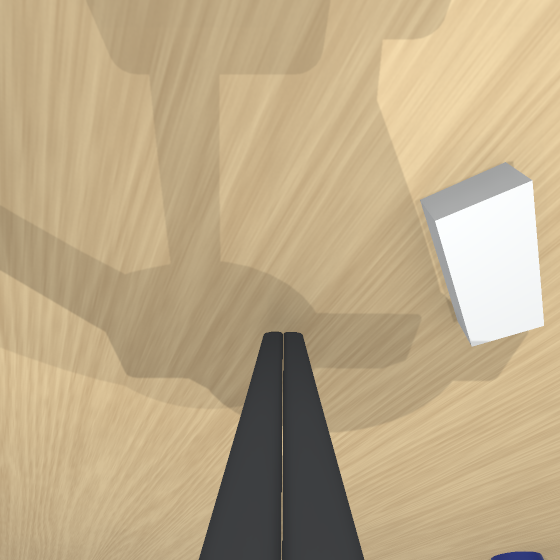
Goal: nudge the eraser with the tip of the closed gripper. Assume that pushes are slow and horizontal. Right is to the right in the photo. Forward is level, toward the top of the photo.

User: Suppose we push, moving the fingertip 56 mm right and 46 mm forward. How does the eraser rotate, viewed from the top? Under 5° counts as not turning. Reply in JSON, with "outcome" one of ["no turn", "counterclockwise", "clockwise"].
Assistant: {"outcome": "clockwise"}
